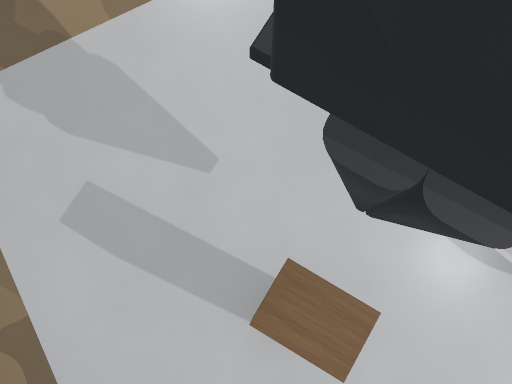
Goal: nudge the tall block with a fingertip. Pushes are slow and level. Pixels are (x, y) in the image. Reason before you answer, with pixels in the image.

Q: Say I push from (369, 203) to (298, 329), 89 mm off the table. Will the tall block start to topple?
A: Center of mass: (300, 315)
The push is 89 mm up, and the edge of the base is 12 mm past the center of mass.
Tipping takes table friction over about 0.1, and most tables have more.
Answer: Yes
